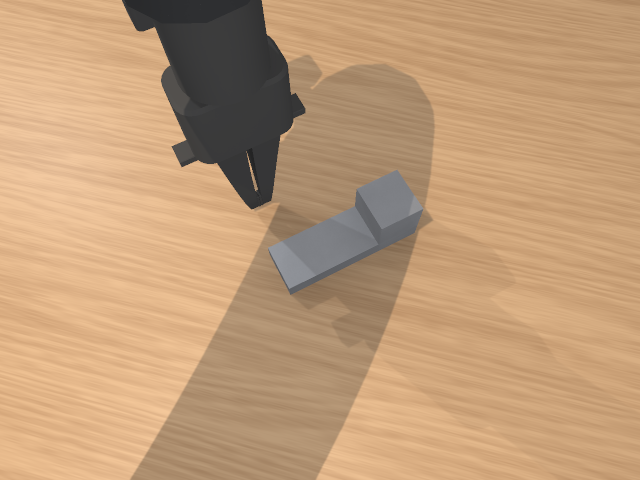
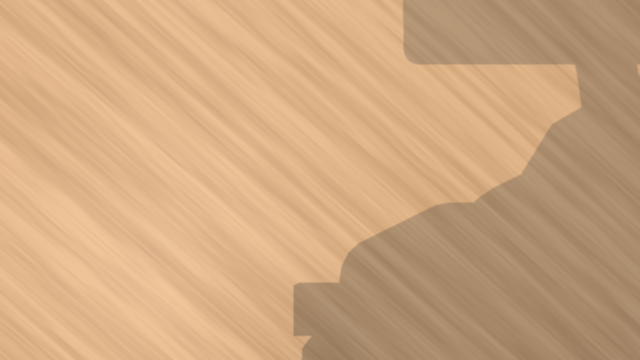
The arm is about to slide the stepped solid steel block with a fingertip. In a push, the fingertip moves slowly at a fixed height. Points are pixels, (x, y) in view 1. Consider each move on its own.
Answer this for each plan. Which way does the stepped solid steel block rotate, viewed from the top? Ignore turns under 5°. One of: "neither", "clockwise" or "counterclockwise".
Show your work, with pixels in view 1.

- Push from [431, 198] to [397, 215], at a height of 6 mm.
Center of mass: [359, 228]
The line of the push goes through the center of mass.
That leaves almost no lever to turn it.
Answer: neither

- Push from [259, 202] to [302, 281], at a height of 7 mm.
Center of mass: [359, 228]
Looking along the push, its line passes 61 mm right of the center of mass.
Pushing on the right turns it counterclockwise.
Answer: counterclockwise
